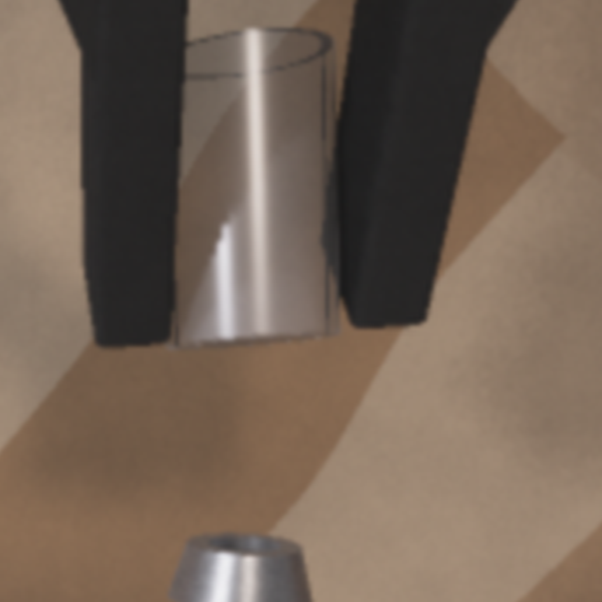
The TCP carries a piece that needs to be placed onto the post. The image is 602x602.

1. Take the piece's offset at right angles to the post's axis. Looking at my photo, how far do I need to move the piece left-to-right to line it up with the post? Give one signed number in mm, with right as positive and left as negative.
+0.9 mm

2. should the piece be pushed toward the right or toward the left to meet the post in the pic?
toward the right

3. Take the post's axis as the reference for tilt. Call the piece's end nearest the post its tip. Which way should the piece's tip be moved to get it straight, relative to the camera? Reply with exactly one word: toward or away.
away

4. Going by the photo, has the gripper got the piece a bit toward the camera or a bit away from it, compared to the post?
A bit away from the camera, 4.3 mm.

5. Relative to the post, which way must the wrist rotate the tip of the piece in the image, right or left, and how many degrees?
Left, 6 degrees
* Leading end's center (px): (251, 342)
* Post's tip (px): (244, 544)
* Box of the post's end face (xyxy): [187, 532, 301, 556]
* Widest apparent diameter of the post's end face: 115 px
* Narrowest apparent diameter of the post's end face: 23 px
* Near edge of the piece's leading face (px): (250, 338)
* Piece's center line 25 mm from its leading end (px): (243, 91)
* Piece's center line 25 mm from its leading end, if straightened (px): (272, 85)
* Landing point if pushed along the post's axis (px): (236, 535)
